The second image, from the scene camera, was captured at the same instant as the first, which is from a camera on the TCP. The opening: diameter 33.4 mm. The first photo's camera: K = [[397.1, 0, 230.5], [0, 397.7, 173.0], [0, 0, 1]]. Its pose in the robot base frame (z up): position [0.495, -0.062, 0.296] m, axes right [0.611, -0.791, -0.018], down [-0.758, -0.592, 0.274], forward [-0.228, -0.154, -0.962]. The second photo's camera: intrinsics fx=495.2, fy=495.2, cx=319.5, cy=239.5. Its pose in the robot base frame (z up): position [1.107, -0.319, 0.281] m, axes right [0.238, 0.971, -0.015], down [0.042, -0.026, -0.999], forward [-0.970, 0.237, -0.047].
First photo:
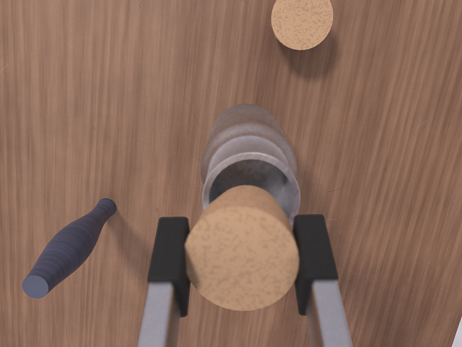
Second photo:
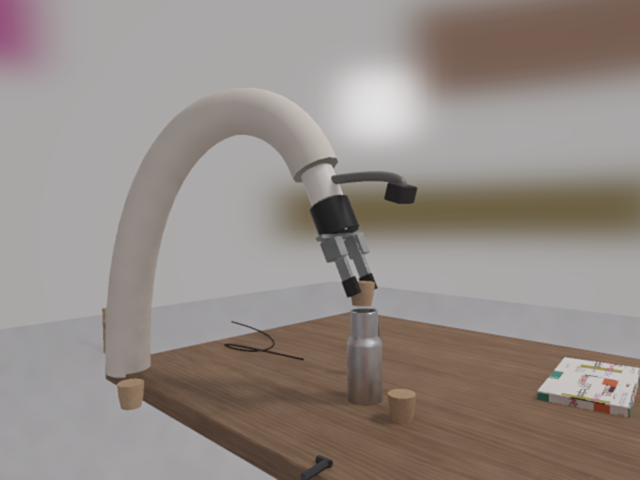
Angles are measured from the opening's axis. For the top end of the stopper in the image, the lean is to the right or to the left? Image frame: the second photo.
right
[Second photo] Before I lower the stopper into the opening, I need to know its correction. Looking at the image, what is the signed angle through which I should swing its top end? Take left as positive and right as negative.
2°
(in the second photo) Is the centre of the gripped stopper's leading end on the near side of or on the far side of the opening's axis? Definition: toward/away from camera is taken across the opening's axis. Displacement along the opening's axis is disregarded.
Far side
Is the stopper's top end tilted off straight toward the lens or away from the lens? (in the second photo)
Away from the lens, 4 degrees.
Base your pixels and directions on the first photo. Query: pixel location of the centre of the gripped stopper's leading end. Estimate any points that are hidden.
(246,218)
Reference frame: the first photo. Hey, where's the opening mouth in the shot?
(251,200)
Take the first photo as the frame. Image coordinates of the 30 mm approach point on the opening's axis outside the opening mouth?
(254,232)
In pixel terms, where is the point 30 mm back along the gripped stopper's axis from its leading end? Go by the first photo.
(241,255)
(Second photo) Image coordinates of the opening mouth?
(363,310)
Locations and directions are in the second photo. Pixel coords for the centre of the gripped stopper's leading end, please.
(361,305)
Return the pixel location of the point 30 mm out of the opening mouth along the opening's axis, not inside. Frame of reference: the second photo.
(363,289)
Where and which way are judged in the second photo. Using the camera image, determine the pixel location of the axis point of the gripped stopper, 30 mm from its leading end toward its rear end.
(362,284)
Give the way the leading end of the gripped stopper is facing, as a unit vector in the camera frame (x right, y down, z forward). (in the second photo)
[-0.03, 1.00, -0.01]
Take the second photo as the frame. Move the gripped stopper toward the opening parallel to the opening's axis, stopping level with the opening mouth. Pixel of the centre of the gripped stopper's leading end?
(361,310)
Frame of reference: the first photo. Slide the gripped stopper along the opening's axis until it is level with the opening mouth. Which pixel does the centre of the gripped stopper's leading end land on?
(246,212)
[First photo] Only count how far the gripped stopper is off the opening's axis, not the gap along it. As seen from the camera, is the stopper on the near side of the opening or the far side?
far
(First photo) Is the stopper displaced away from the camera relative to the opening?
Yes
